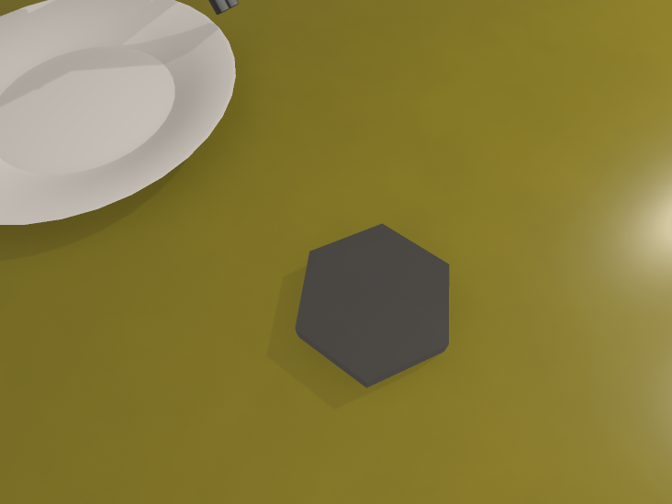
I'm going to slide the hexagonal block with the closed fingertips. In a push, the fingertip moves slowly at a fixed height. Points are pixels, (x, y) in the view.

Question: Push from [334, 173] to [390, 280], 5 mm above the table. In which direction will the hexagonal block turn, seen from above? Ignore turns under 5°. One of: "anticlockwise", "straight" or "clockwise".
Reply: clockwise
